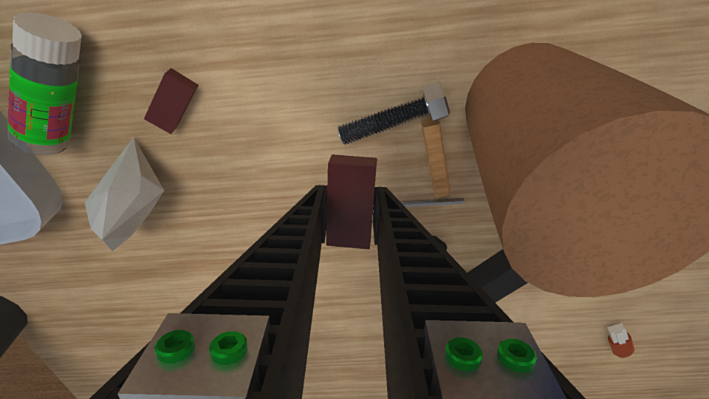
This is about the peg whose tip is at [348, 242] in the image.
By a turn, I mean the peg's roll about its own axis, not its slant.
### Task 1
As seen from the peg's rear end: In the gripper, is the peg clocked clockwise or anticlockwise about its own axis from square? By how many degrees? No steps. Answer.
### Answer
Clockwise, 5 degrees
